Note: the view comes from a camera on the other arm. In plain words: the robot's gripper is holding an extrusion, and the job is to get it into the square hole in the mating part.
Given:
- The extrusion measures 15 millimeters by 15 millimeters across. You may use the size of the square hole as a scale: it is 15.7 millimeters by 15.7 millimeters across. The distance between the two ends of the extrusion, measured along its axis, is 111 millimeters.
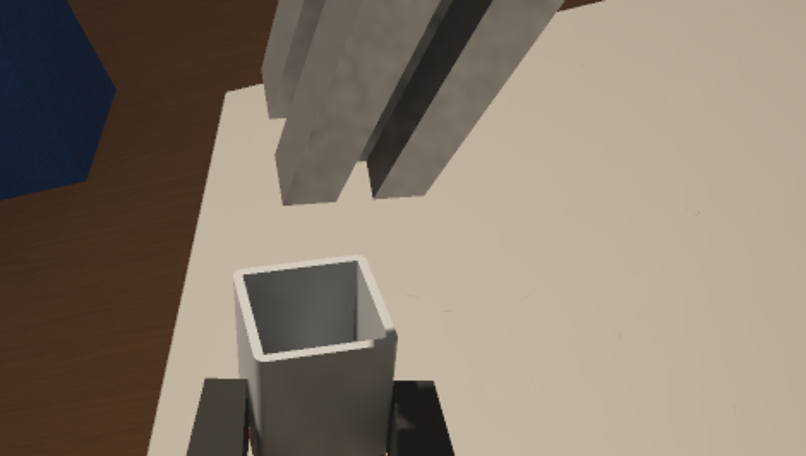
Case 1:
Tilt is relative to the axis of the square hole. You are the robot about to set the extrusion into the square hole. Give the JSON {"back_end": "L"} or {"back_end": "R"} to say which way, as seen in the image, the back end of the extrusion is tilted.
{"back_end": "R"}

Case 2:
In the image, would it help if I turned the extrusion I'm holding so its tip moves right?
Yes

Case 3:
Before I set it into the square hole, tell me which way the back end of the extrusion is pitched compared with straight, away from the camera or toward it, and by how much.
Toward the camera by 31°

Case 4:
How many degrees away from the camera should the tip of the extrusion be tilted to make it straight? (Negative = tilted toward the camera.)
-31°

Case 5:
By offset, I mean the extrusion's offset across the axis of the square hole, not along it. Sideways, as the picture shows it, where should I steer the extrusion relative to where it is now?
Further left

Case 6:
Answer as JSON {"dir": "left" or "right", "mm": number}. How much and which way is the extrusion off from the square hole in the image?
{"dir": "right", "mm": 2.9}

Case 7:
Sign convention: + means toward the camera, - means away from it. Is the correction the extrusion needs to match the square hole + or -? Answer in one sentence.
The correction is -.
